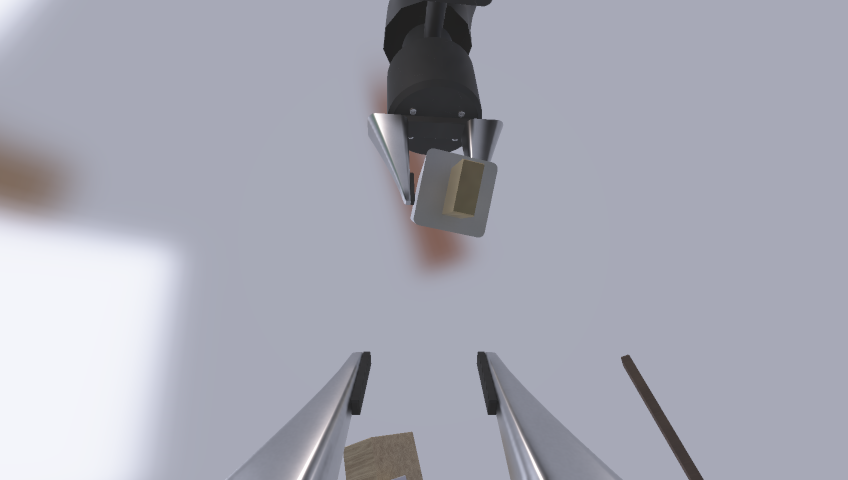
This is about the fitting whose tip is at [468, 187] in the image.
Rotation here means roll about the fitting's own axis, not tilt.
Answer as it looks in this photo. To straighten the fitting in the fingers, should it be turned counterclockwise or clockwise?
counterclockwise
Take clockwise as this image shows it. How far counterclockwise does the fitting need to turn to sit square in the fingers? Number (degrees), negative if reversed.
+11
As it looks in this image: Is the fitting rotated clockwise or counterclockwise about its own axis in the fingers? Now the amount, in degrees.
clockwise, 11 degrees
